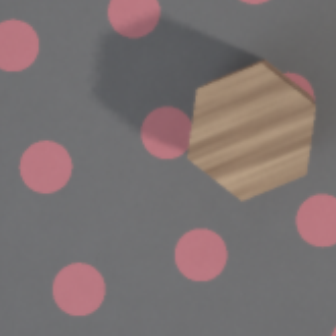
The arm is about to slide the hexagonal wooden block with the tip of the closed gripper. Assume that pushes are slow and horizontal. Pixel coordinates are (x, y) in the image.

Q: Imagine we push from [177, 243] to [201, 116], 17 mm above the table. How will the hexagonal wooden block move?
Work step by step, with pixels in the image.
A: In the image, it goes mostly up.
The center of mass is at [254, 124].
The push's line passes left of the center of mass.
Pushing up, left of the center of mass, turns it clockwise.
Answer: It slides, and turns clockwise by about 40° (seen from above).
